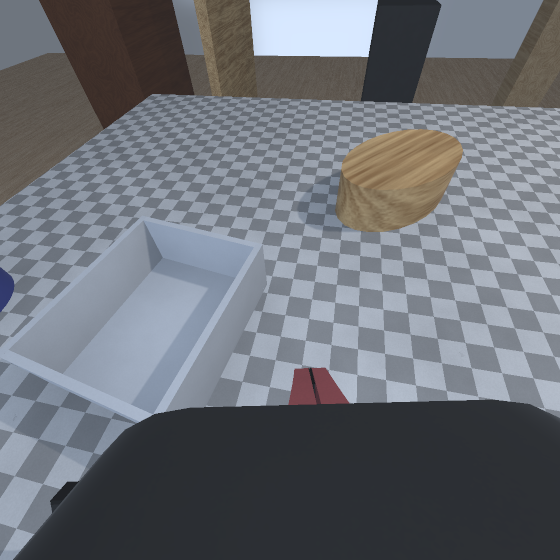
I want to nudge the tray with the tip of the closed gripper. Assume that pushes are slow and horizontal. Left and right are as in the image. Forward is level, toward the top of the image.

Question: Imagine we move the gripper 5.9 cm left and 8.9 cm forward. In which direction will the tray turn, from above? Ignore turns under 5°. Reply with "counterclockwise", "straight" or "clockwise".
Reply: counterclockwise
